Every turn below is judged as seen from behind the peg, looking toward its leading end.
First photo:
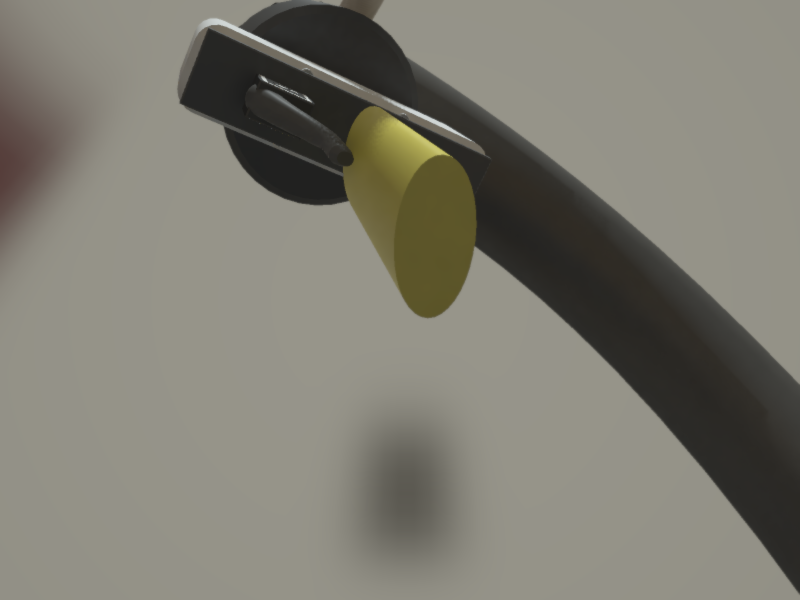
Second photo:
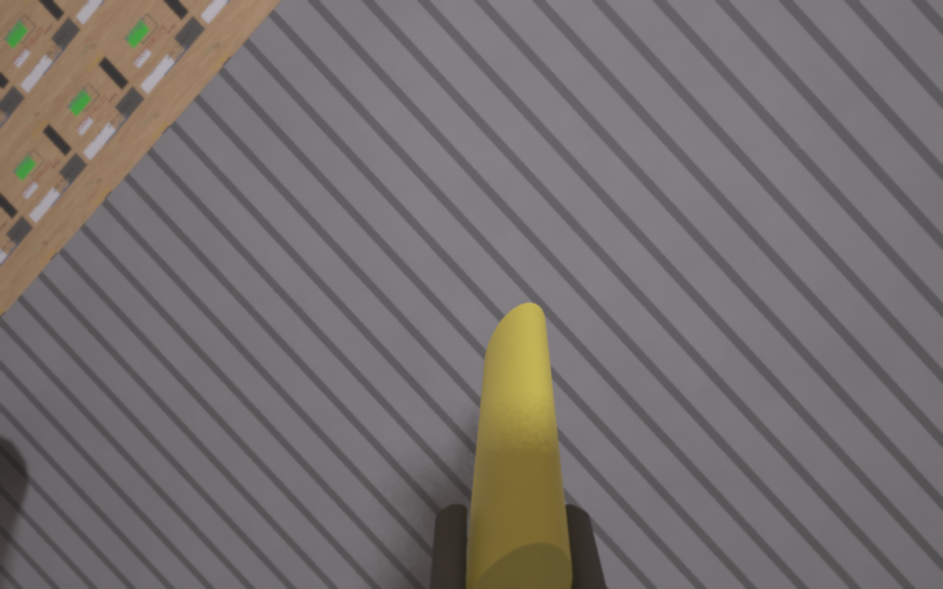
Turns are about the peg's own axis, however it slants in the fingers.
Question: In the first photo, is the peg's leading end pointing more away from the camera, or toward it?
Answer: Toward
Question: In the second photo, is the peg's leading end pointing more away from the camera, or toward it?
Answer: Away
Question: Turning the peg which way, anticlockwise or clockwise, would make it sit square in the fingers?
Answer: Anticlockwise
